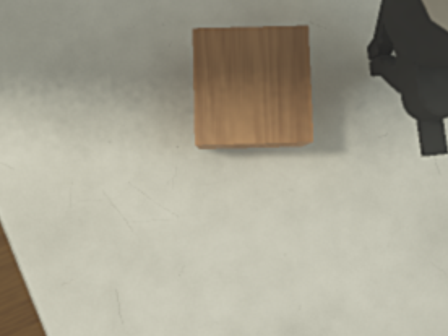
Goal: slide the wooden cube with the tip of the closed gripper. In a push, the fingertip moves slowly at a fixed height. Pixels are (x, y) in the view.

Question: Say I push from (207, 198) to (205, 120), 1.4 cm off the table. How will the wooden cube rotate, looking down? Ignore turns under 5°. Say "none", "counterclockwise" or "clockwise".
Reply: clockwise
